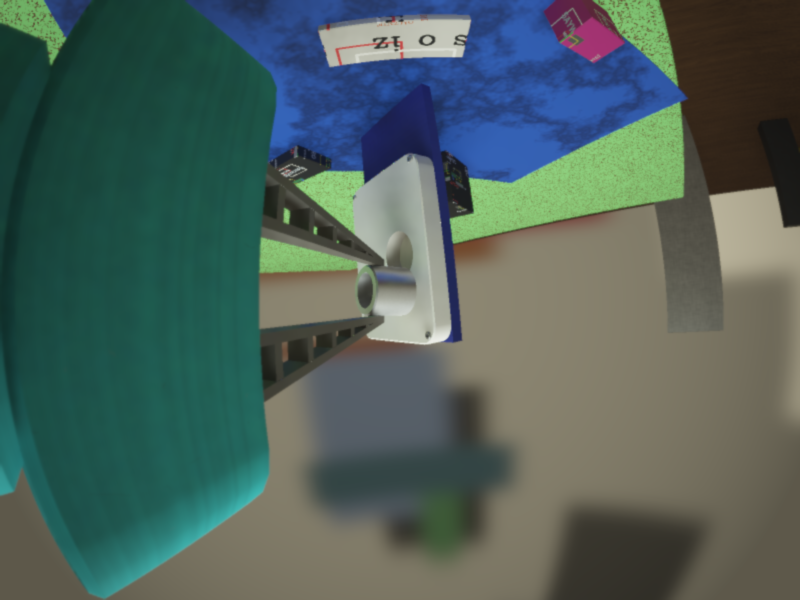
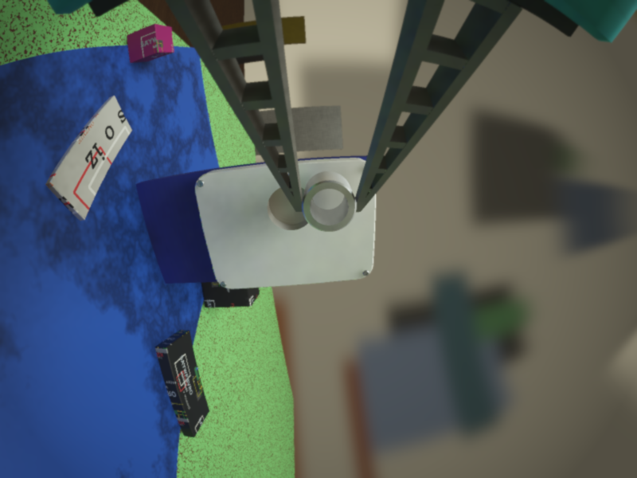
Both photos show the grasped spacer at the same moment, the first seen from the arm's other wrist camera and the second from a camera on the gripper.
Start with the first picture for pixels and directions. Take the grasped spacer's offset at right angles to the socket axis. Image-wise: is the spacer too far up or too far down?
Too far down
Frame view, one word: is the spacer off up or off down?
down
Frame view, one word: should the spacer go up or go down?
up
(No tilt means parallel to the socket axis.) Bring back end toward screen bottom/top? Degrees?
Toward screen bottom, 5°
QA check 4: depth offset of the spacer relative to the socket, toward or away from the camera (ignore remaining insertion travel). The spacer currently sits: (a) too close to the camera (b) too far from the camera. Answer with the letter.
a
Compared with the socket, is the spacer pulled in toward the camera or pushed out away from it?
Pulled in
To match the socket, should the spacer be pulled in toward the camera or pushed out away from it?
Pushed out
